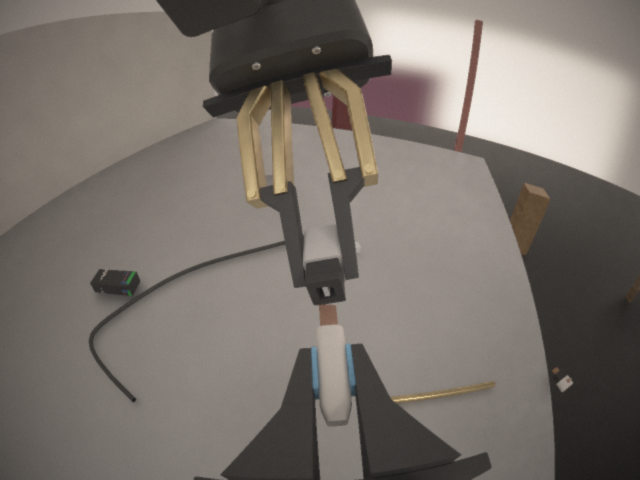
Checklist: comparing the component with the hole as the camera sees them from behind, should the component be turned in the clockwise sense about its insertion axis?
No

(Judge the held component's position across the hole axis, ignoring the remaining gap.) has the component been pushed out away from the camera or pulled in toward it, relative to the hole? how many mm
pushed out away from the camera, 2.6 mm

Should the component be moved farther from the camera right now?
No

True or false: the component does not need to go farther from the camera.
True

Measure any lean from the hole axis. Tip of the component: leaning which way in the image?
Left

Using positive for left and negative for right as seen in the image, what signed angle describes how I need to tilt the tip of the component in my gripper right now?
-2°

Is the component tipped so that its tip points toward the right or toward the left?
Its tip points toward the left.
